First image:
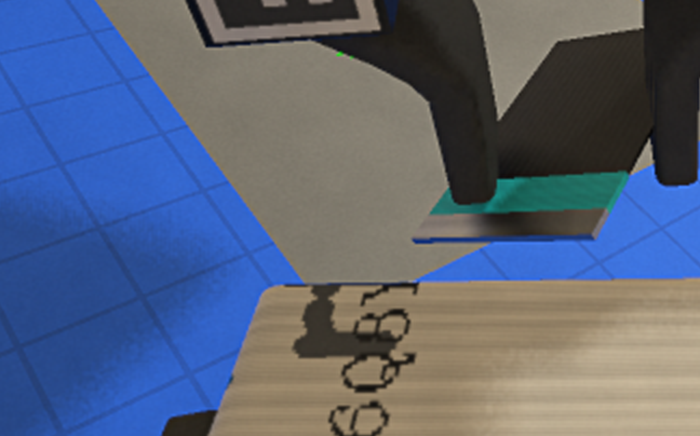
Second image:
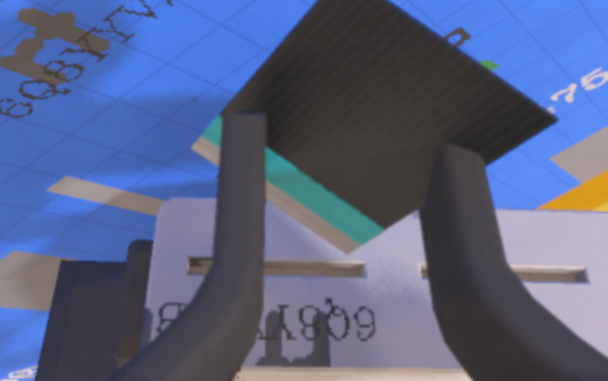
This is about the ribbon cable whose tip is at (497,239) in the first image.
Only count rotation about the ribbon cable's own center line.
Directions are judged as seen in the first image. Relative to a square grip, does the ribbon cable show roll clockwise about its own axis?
No
